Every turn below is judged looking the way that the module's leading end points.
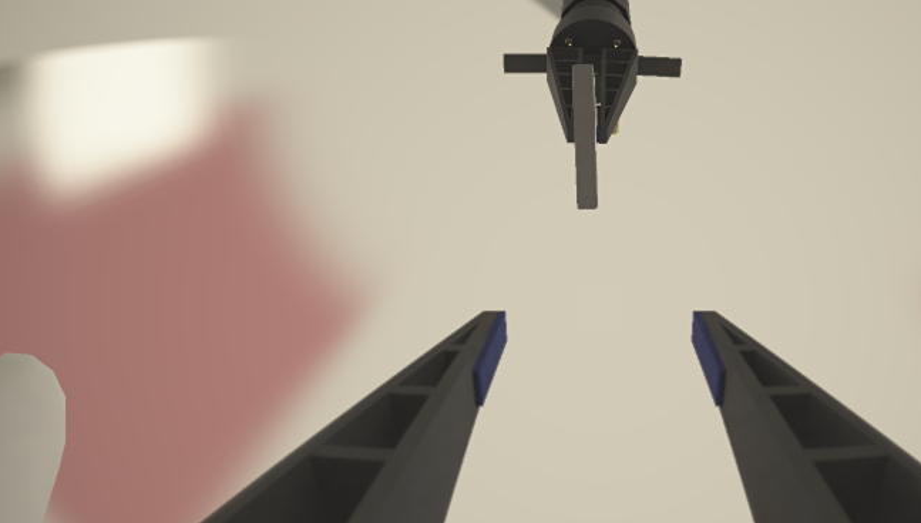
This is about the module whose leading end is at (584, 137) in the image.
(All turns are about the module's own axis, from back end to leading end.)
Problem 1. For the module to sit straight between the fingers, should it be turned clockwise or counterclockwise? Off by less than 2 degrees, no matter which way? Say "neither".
Counterclockwise
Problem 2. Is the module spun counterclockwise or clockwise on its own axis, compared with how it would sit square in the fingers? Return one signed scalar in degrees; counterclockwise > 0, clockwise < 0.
-4
